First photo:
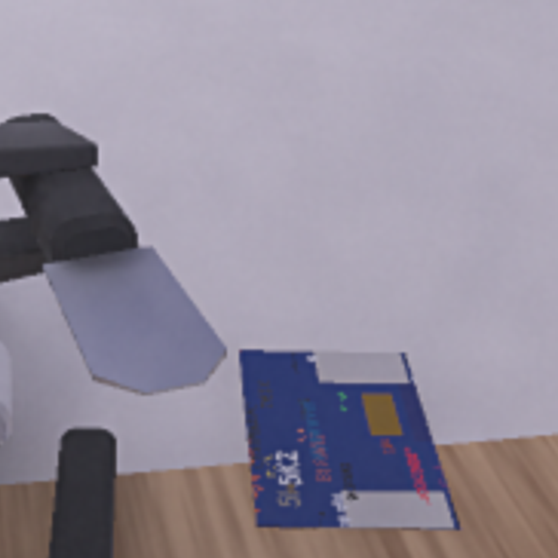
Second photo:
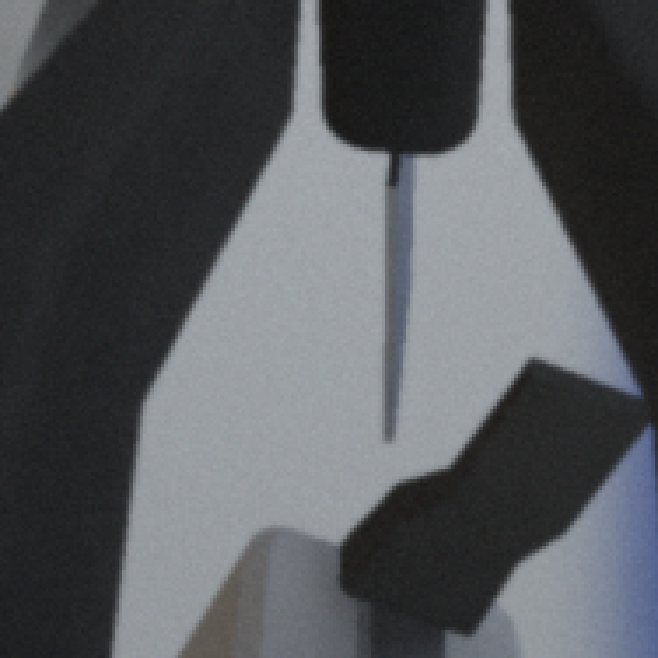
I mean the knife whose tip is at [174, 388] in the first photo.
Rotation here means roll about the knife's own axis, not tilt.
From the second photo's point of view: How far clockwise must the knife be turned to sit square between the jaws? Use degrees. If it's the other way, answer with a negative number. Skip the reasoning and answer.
-5.2
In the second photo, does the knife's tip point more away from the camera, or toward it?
away
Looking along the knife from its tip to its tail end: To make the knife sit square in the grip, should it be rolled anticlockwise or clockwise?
clockwise
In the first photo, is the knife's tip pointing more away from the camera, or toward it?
toward
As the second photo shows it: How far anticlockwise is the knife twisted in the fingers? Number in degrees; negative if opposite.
-5.2
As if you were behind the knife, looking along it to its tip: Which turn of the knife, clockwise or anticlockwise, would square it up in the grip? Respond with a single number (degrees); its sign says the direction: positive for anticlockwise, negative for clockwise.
5.2
